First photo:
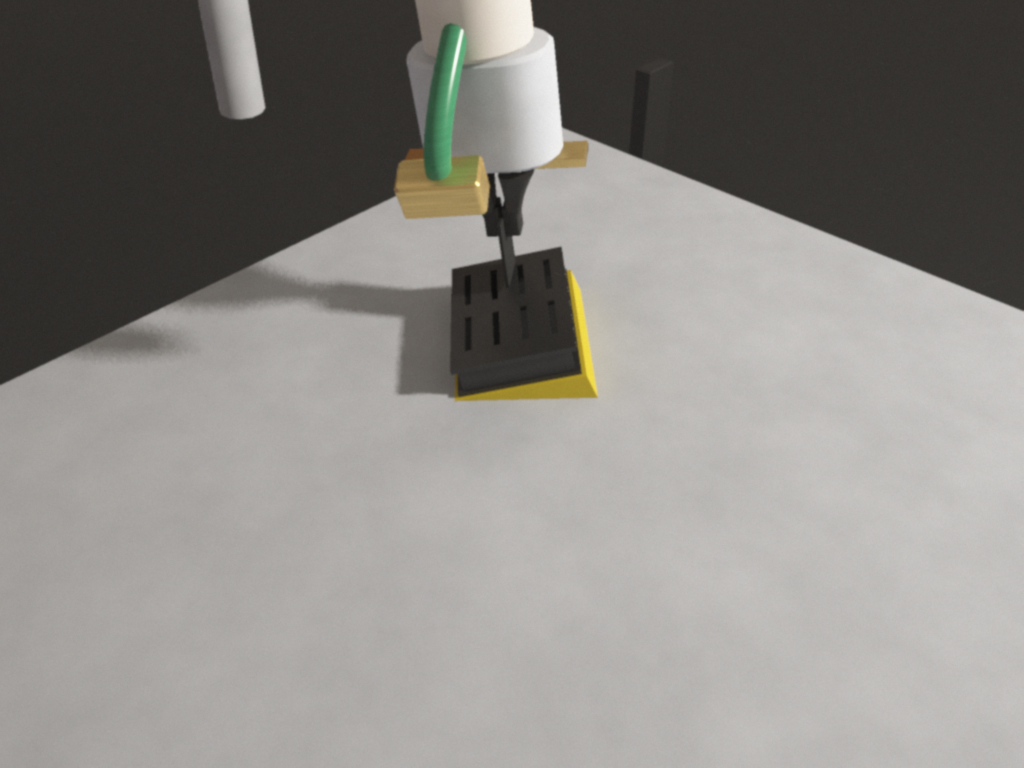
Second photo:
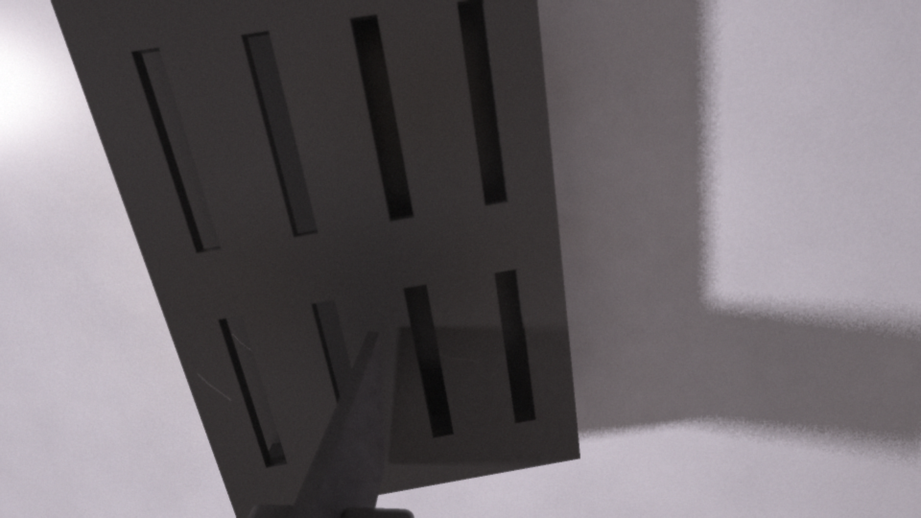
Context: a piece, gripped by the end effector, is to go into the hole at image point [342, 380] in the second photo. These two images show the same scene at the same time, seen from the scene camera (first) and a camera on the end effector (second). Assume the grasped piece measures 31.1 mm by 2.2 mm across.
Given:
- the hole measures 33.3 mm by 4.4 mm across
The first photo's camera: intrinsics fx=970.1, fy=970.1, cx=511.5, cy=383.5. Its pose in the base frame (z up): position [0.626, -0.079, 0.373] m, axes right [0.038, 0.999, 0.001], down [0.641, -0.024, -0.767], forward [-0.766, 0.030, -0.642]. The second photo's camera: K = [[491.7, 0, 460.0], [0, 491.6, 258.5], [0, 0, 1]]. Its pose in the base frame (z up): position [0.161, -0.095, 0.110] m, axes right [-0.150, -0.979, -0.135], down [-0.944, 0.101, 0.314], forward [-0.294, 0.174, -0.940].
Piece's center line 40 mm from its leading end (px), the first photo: [503, 219]
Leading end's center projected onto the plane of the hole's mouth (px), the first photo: [511, 276]
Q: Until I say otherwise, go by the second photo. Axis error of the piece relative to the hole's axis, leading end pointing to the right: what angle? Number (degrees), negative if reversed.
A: 5
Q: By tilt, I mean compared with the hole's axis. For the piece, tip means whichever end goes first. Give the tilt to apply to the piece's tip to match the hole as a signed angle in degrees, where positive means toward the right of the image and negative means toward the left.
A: -5°
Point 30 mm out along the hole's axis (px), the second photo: [309, 494]
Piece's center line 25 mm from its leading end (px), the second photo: [346, 503]
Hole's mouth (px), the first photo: [520, 279]
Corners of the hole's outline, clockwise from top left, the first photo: [516, 265], [522, 264], [525, 293], [518, 294]
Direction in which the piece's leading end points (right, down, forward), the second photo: [0.02, -0.31, 0.95]
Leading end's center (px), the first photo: [510, 274]
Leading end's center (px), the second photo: [376, 403]
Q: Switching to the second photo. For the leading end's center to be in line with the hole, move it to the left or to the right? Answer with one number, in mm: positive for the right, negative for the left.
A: -7
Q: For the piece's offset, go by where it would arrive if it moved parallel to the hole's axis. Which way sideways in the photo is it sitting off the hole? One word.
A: right
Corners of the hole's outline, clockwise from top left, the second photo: [311, 303], [334, 299], [371, 449], [349, 452]
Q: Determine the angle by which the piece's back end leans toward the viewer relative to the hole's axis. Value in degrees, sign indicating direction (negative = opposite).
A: -3
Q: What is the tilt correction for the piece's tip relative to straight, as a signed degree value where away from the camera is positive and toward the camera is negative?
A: +3°
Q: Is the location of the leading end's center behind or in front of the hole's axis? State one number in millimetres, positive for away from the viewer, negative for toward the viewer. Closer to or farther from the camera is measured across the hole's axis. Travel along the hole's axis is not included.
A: 3
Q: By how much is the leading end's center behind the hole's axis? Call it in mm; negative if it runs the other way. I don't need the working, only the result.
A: 3
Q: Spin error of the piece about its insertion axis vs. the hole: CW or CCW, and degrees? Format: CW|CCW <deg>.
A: CW 10
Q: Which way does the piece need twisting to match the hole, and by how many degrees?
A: Counterclockwise, 10°
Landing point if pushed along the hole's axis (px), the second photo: [377, 398]
